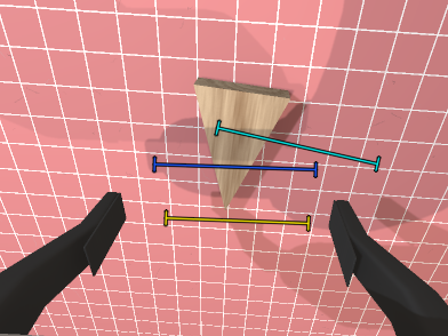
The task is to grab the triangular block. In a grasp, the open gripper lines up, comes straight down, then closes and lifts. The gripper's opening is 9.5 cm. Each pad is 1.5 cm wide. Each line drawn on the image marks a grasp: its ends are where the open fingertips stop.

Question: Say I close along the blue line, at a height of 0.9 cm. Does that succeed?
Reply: Yes.
